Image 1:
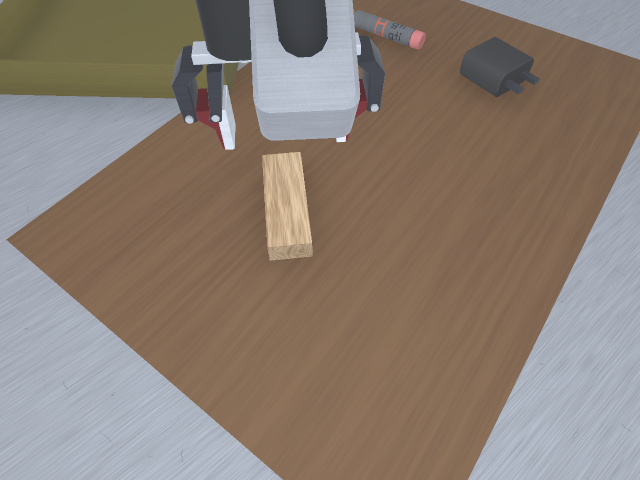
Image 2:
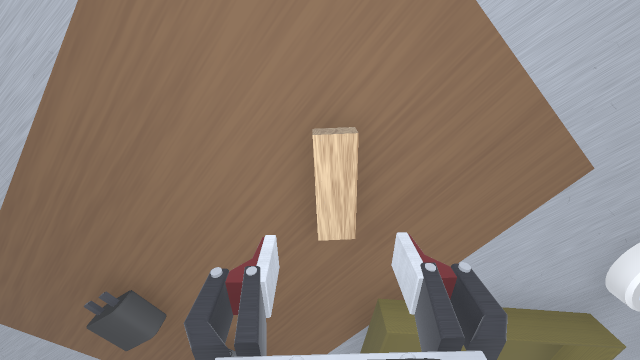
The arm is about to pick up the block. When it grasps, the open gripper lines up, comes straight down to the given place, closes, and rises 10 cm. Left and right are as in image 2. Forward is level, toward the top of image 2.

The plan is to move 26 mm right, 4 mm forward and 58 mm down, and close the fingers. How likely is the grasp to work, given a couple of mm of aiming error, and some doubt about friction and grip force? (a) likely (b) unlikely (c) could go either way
b

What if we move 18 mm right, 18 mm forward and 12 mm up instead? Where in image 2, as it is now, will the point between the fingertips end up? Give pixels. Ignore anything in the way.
(376, 238)

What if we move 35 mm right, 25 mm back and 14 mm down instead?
(387, 264)

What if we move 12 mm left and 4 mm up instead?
(314, 255)

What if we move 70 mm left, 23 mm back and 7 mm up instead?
(211, 293)
